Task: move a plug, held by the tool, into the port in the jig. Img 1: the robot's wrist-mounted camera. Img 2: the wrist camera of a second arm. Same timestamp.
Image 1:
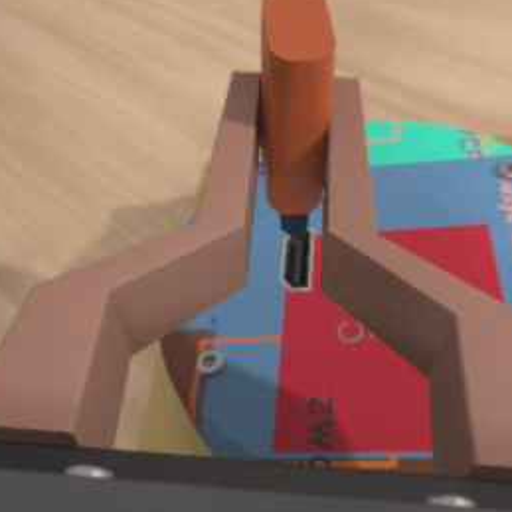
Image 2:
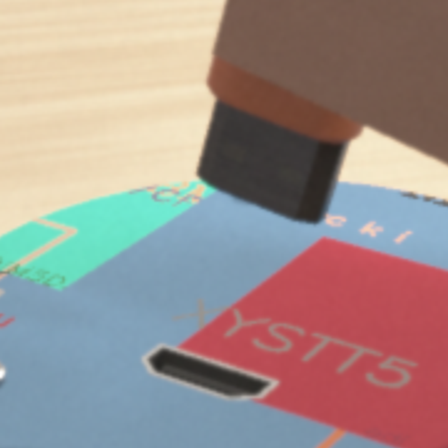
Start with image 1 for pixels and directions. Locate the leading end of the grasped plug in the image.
(289, 205)
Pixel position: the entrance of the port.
(297, 258)
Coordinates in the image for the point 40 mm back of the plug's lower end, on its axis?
(296, 53)
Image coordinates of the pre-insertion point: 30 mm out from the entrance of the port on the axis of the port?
(268, 152)
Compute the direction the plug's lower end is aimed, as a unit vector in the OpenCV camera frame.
[-0.01, 0.69, 0.72]
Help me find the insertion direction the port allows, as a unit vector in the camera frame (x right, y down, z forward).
[0.20, 0.80, 0.57]
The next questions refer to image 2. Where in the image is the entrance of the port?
(204, 374)
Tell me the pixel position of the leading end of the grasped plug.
(257, 200)
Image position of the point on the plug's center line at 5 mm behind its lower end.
(271, 152)
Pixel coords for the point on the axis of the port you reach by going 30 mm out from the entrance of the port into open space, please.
(205, 107)
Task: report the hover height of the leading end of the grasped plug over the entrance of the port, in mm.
20.7 mm
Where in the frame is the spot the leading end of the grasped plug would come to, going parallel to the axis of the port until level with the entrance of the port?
(252, 376)
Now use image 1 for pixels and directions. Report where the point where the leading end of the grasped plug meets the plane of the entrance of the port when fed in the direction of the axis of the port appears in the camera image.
(308, 276)
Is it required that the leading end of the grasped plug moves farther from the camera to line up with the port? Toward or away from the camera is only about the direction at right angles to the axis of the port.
yes
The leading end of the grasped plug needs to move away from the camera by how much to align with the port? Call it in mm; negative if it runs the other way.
5.2
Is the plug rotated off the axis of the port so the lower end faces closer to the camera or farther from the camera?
farther
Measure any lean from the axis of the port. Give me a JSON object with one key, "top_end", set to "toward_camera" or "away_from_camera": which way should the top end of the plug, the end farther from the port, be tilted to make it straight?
{"top_end": "away_from_camera"}
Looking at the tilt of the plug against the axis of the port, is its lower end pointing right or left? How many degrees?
left, 9°
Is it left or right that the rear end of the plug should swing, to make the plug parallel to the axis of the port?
left
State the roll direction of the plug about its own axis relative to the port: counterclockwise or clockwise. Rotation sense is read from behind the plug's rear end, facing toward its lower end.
counterclockwise
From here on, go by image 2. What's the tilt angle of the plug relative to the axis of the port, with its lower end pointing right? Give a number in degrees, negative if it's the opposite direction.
-15
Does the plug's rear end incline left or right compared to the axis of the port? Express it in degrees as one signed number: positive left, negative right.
-15
